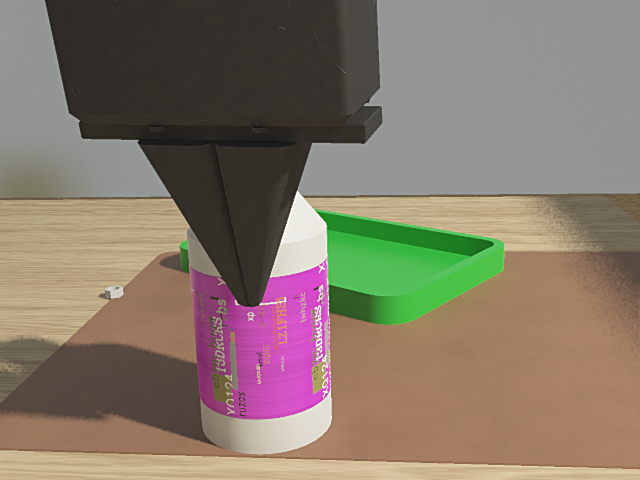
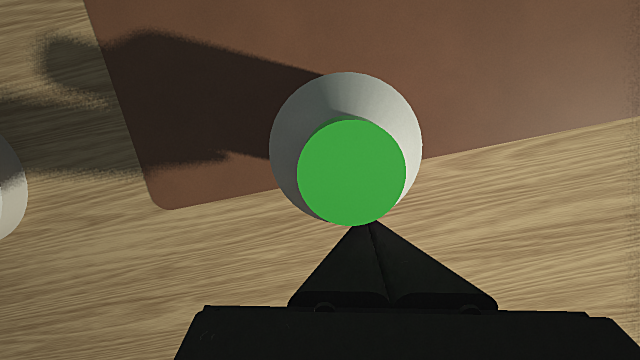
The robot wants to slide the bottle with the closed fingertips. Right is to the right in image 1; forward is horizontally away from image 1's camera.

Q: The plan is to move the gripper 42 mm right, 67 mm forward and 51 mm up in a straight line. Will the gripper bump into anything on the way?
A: Yes
